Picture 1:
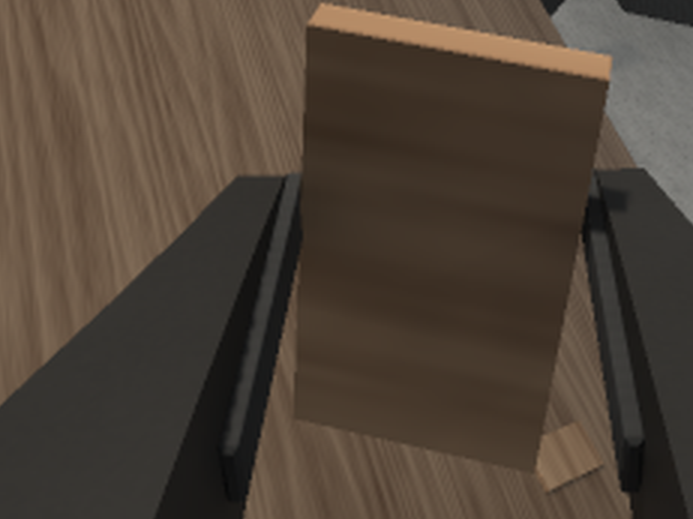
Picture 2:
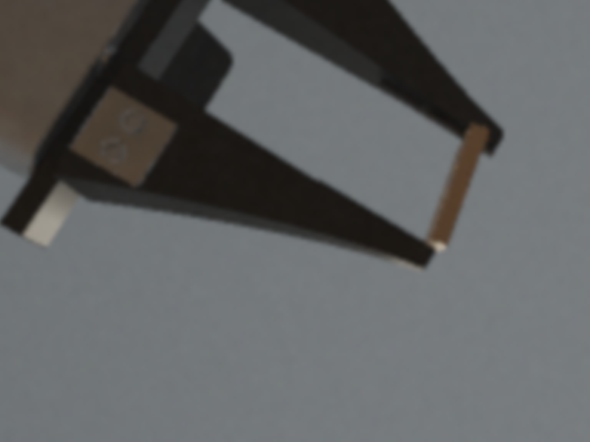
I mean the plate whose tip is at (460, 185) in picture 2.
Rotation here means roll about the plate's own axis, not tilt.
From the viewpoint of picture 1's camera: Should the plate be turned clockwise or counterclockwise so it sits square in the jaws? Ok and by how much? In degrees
counterclockwise, 11°
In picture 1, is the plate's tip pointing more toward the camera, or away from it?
away
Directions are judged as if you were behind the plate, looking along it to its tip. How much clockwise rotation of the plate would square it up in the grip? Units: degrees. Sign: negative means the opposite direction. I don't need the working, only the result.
-11
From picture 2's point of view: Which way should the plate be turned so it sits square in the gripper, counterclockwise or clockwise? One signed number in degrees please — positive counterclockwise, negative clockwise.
-11
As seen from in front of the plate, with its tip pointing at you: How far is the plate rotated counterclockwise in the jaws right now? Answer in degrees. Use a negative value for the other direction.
11
